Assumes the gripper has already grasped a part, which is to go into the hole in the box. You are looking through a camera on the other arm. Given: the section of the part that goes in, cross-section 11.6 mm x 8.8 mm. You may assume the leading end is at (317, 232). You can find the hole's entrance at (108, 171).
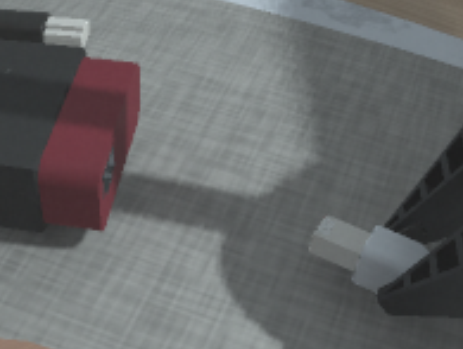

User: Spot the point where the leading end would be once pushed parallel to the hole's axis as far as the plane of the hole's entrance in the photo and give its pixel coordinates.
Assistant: (109, 201)
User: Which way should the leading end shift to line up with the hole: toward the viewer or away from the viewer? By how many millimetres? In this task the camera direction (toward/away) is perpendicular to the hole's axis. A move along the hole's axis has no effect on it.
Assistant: Hard to tell from this view: probably between 23 mm toward and 7 mm toward. I'd look again from closer, or from another side.
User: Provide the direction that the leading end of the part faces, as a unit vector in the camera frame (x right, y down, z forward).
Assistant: [-0.86, -0.40, 0.31]
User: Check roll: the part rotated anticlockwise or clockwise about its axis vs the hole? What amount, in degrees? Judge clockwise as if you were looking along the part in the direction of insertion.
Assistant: Unclear from this view: probably between 36° clockwise and 8° clockwise. A closer look or another angle would help.
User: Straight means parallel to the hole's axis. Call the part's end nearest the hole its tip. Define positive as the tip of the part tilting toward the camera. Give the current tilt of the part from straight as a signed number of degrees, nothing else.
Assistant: -13
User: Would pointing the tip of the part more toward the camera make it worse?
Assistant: No
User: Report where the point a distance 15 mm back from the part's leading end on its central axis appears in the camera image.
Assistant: (363, 252)
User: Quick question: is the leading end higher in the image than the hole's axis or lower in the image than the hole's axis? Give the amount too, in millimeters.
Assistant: 9 mm lower
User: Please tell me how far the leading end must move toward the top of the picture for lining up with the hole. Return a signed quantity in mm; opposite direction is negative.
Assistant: +9
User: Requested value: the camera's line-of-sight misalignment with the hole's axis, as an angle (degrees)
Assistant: 79
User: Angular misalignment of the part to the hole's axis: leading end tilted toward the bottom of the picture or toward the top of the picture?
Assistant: Up
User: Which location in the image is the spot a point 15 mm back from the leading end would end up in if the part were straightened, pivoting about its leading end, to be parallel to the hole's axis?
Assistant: (366, 240)
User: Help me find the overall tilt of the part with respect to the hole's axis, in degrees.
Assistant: 19
